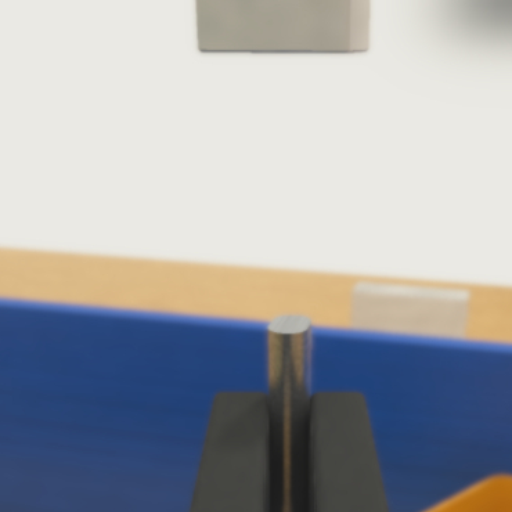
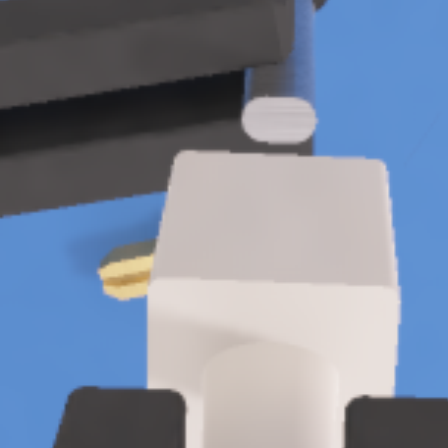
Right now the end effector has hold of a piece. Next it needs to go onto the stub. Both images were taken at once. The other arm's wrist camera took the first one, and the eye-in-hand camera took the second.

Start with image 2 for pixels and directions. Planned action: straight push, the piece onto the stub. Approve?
Yes. It's lined up and straight, so push it straight on.
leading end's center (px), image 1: [289, 52]
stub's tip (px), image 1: [290, 323]
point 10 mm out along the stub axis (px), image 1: [290, 227]
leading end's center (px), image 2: [278, 237]
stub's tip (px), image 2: [279, 120]
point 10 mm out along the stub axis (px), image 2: [278, 161]
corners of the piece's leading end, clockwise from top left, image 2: [174, 148], [387, 157], [377, 321], [173, 313]
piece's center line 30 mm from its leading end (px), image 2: [268, 434]
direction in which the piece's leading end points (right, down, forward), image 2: [-0.02, -0.47, 0.88]
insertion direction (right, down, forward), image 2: [-0.03, -0.48, 0.88]
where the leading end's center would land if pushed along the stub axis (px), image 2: [281, 118]
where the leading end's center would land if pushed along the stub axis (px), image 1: [289, 323]
